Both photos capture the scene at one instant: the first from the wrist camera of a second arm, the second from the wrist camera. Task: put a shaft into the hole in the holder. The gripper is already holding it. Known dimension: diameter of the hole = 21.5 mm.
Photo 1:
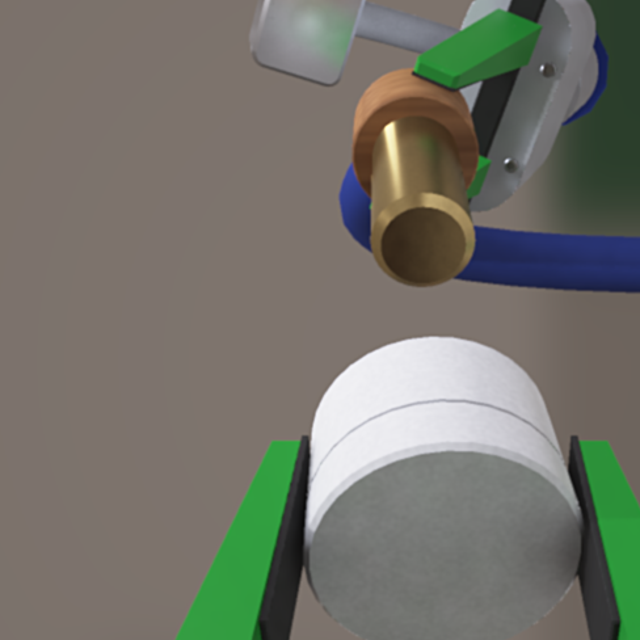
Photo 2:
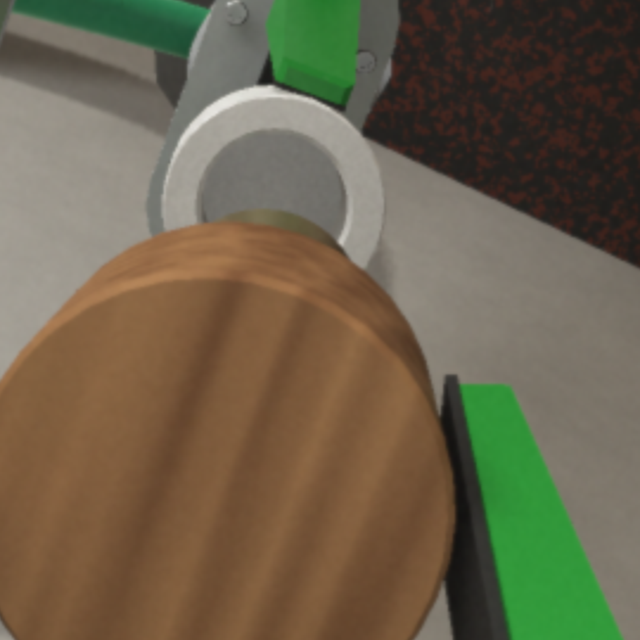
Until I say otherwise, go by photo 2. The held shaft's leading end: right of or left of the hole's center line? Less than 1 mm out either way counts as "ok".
Left
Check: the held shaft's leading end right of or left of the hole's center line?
Left
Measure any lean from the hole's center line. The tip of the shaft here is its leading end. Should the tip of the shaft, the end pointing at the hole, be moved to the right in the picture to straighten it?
No
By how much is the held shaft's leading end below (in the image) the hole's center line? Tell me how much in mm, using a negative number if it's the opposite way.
2.2
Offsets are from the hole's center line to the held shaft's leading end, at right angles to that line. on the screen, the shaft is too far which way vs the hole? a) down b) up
a
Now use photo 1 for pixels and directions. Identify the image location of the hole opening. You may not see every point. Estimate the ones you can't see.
[431, 438]
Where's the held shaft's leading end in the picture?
[423, 246]
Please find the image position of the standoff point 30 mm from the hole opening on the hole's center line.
[418, 334]
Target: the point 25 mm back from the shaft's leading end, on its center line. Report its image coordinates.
[418, 195]
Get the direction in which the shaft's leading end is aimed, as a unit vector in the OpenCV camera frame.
[0.06, 0.57, -0.82]
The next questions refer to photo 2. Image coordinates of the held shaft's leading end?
[263, 304]
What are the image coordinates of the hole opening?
[274, 207]
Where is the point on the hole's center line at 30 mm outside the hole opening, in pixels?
[281, 237]
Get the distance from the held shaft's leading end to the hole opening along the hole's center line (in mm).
62.9
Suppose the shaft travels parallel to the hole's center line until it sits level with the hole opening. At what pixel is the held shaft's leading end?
[254, 222]
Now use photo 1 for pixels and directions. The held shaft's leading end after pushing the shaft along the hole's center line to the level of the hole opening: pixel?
[453, 426]
